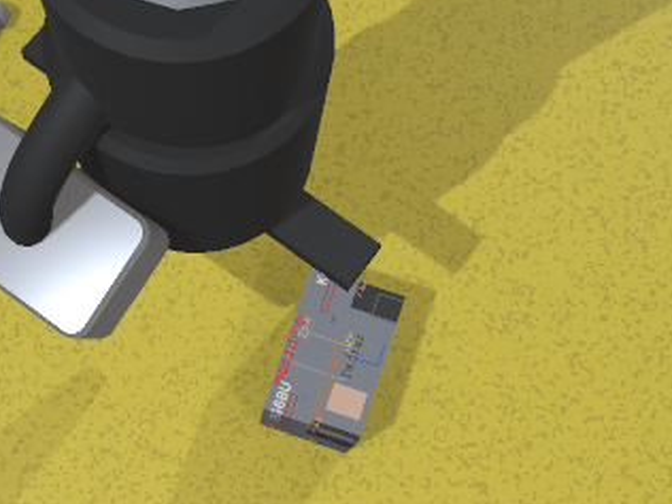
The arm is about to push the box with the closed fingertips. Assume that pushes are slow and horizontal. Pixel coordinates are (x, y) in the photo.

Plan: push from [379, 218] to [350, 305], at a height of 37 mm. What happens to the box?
It slides along with almost no turn.
